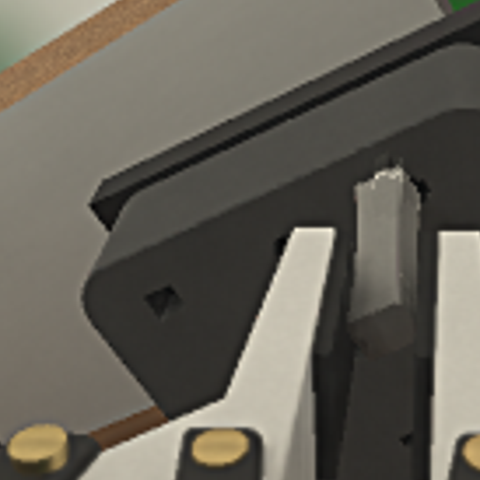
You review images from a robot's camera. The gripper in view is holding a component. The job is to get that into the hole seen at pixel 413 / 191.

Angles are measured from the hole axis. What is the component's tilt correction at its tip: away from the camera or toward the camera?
The tip needs 3° away from the camera.

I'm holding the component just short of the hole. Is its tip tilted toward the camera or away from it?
Toward the camera.

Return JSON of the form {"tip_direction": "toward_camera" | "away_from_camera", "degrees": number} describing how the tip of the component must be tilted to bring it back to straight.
{"tip_direction": "away_from_camera", "degrees": 3}

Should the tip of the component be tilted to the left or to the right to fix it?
The tip should be tilted to the right.

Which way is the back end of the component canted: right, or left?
It's canted right.

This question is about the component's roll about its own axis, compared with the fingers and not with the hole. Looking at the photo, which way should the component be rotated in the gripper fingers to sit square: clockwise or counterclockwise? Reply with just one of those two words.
clockwise

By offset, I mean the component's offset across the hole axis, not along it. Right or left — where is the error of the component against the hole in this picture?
Left

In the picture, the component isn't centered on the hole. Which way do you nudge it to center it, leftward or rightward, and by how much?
Rightward, 3.9 mm

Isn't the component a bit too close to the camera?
Yes
